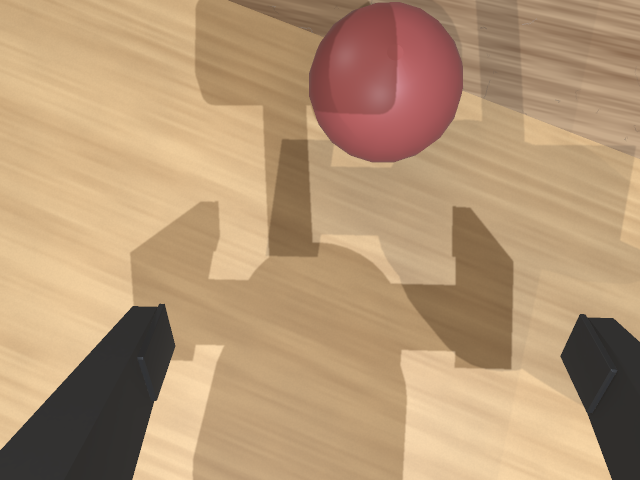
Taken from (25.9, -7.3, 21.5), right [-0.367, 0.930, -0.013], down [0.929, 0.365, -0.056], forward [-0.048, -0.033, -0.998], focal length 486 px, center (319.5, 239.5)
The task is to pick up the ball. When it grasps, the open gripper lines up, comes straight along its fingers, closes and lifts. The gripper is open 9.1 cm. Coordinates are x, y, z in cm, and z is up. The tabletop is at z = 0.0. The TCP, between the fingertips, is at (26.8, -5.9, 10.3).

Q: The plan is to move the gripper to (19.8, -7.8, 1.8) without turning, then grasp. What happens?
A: It's held firmly, and lifts cleanly.

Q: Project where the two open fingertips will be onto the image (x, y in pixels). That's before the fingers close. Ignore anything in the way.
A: (258, 123) and (480, 127)

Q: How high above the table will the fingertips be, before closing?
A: 1.8 cm

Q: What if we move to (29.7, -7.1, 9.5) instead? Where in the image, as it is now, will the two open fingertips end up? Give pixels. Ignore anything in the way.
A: (93, 412) and (468, 422)

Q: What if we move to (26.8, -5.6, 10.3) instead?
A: (183, 330) and (581, 340)

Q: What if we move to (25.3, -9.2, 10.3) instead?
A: (68, 210) and (459, 218)

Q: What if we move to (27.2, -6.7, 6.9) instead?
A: (178, 311) and (483, 319)
